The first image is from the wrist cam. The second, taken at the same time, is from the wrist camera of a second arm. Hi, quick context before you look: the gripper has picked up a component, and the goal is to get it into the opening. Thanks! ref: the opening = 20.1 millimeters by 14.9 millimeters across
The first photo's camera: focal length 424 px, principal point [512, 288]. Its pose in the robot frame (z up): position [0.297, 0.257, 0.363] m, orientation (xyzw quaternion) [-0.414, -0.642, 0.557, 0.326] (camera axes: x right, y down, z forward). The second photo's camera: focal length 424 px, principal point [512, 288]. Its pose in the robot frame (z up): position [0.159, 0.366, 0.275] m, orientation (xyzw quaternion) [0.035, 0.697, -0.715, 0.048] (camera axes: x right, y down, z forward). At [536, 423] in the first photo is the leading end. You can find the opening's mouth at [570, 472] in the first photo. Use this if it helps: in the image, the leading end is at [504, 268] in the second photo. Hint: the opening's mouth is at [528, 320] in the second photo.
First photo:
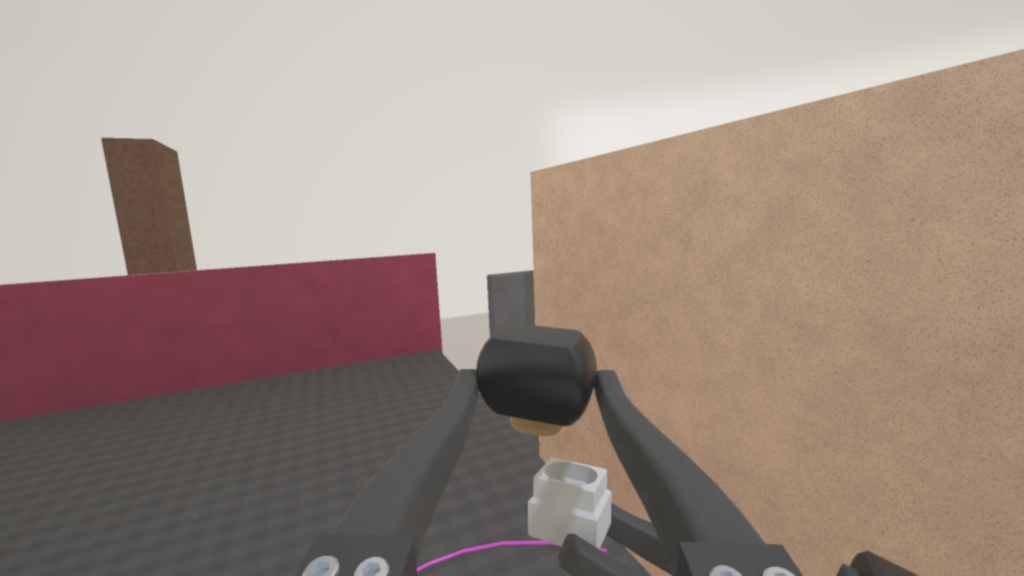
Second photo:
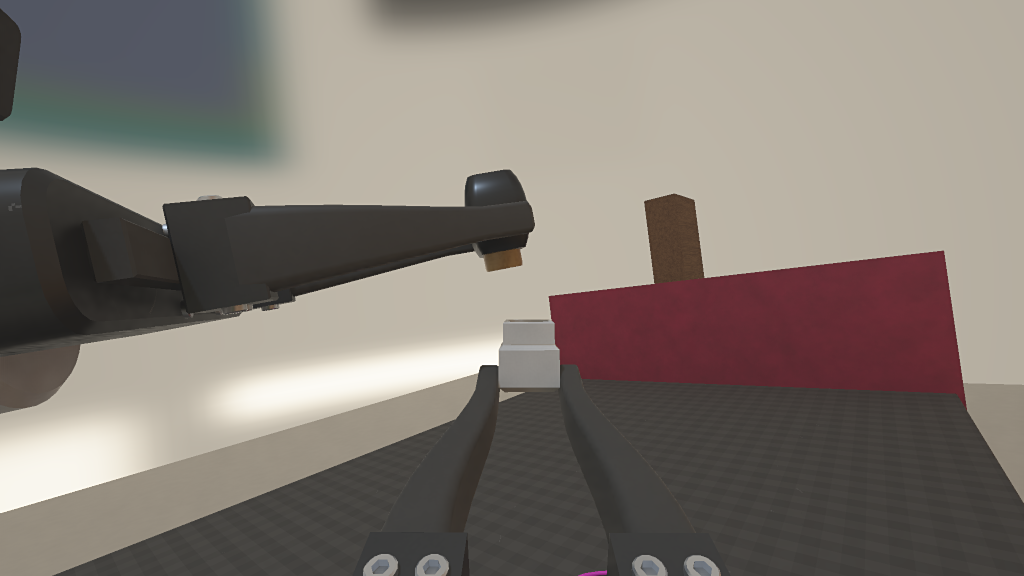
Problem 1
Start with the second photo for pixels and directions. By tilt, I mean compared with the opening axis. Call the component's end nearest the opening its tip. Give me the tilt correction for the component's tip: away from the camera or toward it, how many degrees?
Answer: Toward the camera, 4°
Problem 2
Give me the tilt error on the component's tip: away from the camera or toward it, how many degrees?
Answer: Away from the camera, 4°
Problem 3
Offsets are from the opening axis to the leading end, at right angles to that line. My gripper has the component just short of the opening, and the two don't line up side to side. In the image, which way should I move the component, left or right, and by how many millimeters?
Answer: Right, 8.9 mm
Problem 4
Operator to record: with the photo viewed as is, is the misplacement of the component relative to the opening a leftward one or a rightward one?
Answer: Leftward
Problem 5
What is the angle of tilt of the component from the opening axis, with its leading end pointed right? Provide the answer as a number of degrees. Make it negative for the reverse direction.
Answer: 11
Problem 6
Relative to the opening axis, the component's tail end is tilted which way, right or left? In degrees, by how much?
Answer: left, 11°
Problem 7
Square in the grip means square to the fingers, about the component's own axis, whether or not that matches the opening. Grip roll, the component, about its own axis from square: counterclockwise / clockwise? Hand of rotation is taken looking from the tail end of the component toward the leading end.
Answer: clockwise
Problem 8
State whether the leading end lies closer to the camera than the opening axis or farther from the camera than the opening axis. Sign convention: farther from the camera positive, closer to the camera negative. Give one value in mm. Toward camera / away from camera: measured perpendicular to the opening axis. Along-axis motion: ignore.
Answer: 10.4
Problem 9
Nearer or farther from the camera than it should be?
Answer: farther
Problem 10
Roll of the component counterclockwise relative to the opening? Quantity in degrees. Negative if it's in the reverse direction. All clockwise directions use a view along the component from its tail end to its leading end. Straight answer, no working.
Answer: 7
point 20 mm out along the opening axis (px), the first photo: [571, 420]
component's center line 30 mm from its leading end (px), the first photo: [536, 348]
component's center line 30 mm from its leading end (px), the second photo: [489, 194]
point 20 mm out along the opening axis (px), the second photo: [527, 267]
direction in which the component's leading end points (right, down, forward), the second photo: [0.19, 0.98, 0.04]
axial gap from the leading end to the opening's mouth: 20.2 mm
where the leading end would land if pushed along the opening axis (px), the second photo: [504, 319]
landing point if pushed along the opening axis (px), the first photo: [536, 477]
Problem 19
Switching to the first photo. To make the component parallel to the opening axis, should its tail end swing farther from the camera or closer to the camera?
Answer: farther
